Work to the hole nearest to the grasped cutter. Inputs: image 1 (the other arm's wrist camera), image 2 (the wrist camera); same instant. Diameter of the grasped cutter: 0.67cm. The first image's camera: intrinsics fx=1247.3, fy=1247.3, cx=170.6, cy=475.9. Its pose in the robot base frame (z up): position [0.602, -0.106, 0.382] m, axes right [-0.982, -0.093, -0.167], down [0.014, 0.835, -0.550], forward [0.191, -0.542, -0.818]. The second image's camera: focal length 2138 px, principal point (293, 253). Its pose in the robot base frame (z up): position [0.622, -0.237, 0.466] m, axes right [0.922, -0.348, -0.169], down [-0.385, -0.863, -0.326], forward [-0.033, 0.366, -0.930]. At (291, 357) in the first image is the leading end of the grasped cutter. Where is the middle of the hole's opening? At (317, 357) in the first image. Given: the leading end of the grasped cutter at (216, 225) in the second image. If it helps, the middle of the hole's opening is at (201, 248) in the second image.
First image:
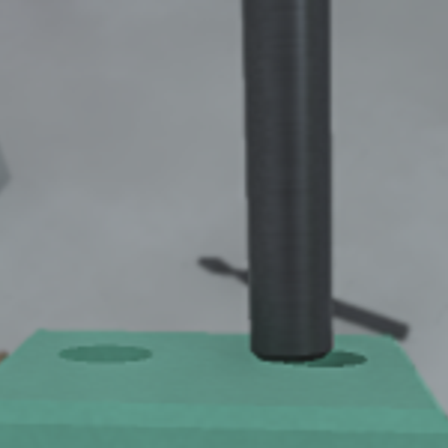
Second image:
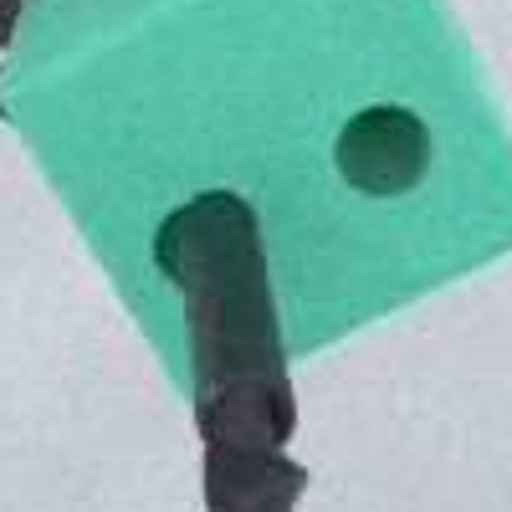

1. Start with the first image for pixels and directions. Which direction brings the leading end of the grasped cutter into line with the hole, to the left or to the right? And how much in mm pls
right, 2 mm
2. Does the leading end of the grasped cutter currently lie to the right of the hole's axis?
no
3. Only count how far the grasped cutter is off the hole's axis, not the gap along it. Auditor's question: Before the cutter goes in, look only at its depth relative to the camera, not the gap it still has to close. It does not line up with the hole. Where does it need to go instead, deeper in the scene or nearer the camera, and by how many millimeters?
Deeper in the scene, 1 mm
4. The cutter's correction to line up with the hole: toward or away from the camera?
Away
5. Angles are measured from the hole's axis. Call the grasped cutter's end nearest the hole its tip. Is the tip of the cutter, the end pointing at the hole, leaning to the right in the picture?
Yes
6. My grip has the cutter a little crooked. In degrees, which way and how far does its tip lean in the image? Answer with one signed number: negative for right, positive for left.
-3°
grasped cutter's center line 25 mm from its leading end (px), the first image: (286, 26)
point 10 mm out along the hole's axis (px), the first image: (322, 232)
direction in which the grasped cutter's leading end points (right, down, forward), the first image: [0.04, 0.97, 0.25]
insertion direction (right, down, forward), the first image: [-0.01, 0.96, 0.27]
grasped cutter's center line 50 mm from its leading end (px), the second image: (258, 495)
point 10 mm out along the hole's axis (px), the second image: (200, 292)
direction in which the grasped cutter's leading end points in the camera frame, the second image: [-0.08, -0.34, 0.94]
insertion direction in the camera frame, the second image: [-0.03, -0.35, 0.94]
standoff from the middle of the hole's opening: 0 mm
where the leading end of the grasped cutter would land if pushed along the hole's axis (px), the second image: (216, 224)
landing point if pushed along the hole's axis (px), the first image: (291, 360)
